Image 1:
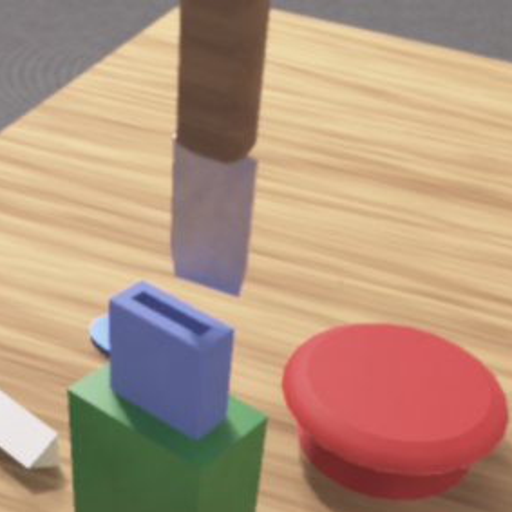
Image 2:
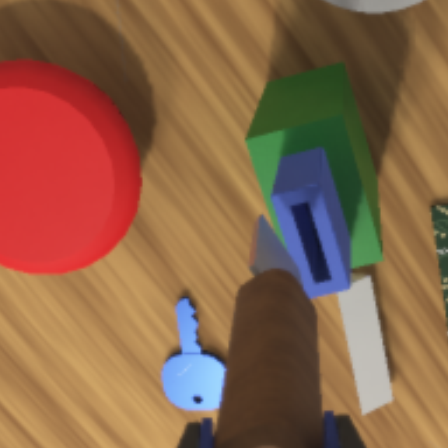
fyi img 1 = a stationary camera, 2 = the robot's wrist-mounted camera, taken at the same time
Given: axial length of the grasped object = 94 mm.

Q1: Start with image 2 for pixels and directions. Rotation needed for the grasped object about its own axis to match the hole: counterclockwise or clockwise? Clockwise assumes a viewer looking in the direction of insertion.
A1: clockwise
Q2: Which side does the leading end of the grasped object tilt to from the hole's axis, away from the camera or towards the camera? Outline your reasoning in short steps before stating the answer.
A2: Leading end at [279, 241]
50 mm back along its center line: [275, 337]
If it were straight, that would be at [257, 358]
The difference has a component of 23.0 px towards the camera
At about 4.77 px/mm, that's 23.0 / 4.77 = 4.8 mm
Its rear end leans asin(4.8 / 50) = 6° that way, so its leading end points away from the camera
Answer: away
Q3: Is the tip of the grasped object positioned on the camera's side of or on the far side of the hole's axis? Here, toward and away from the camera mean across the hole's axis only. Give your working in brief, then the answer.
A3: Image 2: leading end at [279, 241], hole at [311, 243]
Image 1: leading end at [206, 286], hole at [171, 312]
Let g be the gap along the axis, d the offset away from image 2's camera, and s the offset to the right in image 2
s ≈ -7.5 mm
In image 2 it looks 0.4 mm out along the axis: 0.42 g + 0.91 d + 0.04 s = 0.4
In image 1 it looks 6.4 mm out along the axis: 0.82 g + 0.51 d - 0.25 s = 6.4
Solving: g = 7.1 mm, d = -2.5 mm
Answer: camera's side
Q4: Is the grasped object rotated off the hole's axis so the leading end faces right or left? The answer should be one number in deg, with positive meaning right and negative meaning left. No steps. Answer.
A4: -3
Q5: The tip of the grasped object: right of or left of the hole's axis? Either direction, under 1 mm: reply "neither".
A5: left
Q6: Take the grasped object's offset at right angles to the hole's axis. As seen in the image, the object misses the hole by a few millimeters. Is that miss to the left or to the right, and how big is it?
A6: To the left, 7.5 mm
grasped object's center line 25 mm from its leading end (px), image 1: [213, 192]
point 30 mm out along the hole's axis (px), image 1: [175, 194]
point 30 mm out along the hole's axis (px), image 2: [304, 304]
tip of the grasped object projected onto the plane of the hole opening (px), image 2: [281, 229]
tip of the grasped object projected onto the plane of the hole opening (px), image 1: [205, 312]
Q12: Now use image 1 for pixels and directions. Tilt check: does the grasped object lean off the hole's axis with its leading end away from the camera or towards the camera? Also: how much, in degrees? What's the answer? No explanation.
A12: away, 6°
